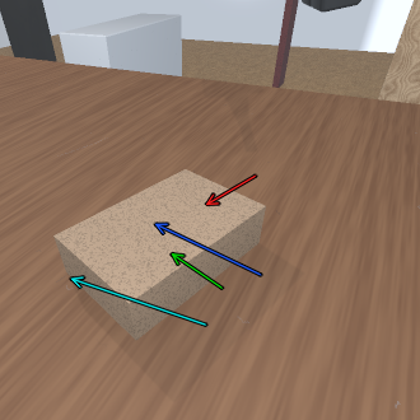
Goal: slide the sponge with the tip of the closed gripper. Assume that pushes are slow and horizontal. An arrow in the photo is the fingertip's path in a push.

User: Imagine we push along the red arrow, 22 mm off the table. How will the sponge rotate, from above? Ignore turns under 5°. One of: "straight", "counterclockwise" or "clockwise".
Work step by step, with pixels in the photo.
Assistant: The push goes from (255, 175) to (207, 204).
In the photo, it goes mostly left.
The center of mass is at (165, 239). Projected to the push's height, it's at (164, 228).
The push's line passes through the center of mass.
Pushing left, through the center of mass, slides it with almost no turn.
Answer: straight
